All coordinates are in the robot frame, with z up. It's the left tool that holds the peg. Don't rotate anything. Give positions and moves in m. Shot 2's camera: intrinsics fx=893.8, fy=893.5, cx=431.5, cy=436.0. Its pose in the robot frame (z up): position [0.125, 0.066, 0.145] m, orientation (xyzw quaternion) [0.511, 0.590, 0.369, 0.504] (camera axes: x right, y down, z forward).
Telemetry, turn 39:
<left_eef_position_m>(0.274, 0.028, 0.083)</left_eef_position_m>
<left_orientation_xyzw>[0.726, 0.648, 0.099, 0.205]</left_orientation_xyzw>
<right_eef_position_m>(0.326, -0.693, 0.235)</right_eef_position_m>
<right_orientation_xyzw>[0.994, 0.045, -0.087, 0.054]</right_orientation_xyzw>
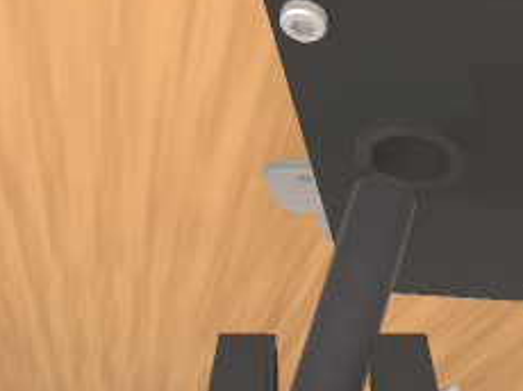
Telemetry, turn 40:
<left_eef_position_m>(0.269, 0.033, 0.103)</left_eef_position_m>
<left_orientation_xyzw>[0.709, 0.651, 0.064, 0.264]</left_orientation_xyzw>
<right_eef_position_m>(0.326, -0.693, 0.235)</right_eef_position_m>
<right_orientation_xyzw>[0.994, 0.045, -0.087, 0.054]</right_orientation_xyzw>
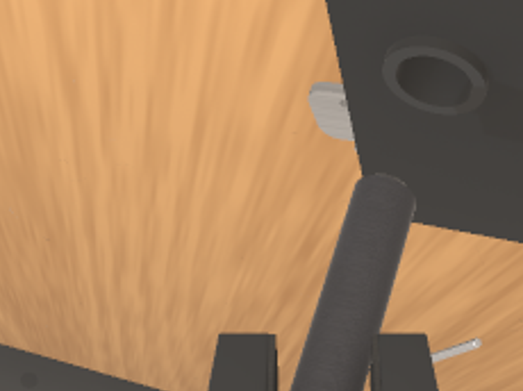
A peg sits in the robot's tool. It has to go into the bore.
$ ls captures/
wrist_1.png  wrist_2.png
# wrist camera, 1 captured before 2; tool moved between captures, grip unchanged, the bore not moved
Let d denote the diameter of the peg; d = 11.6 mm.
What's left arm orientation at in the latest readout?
[0.709, 0.651, 0.064, 0.264]
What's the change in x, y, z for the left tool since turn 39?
(-0.005, 0.005, 0.020)
